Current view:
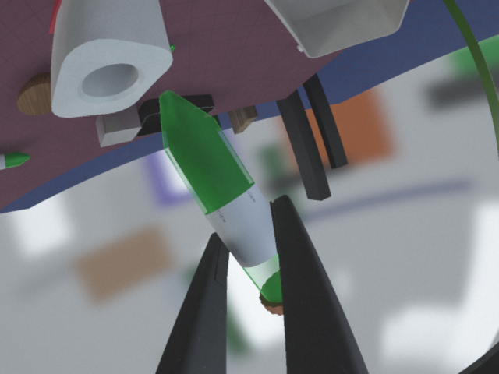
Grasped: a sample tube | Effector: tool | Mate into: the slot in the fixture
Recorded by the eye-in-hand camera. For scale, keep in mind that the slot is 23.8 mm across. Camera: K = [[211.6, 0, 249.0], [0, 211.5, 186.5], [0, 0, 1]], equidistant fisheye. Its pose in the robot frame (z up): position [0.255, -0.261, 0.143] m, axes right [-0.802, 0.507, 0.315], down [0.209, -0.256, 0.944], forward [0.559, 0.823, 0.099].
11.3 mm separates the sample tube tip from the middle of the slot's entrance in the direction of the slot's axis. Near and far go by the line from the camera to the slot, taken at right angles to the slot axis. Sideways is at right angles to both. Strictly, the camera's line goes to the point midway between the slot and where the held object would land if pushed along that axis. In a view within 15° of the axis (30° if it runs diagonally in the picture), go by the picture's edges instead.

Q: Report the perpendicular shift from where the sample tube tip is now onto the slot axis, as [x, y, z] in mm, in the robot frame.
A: [12.0, -16.2, 0.0]

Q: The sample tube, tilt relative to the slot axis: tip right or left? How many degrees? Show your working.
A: Tip at [165, 94]
50 mm back along its center line: [235, 207]
If it were straight, that would be at [206, 221]
The difference has a component of 30.2 px right
At about 2.71 px/mm, that's 30.2 / 2.71 = 11.1 mm
Its back end leans asin(11.1 / 50) = 13° that way, so its tip points left
So: 13° left

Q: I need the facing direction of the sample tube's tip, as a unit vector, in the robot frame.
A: [0.19, -0.14, -0.97]

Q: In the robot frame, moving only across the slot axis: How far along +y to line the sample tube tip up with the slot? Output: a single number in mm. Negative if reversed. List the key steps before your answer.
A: Move right ≈ -20.1 mm, along [-0.56, 0.83, 0.00]
Move to the far side ≈ 0.9 mm, along [0.83, 0.56, 0.00]
y: -20.1 × 0.83 + 0.9 × 0.56 = -16.2 mm
So: -16.2
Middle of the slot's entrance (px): [111, 85]
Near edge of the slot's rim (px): [104, 69]
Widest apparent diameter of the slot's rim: 59 px
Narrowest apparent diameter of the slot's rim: 30 px
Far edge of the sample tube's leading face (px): [165, 97]
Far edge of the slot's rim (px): [116, 98]
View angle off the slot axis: 59°
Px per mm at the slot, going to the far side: 1.3
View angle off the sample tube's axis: 63°
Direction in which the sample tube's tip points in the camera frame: [-0.53, -0.84, -0.11]
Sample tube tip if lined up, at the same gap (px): [115, 110]
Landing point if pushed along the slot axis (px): [159, 70]
